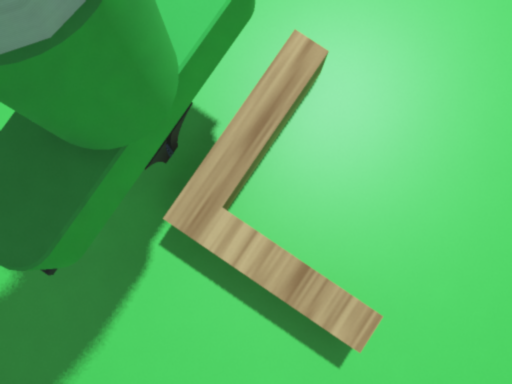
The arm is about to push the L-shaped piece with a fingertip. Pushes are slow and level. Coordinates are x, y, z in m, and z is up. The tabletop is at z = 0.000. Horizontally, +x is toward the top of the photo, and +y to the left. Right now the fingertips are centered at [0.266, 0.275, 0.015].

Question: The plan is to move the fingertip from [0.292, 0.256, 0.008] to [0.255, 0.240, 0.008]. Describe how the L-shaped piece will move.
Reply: It slides along with almost no turn.
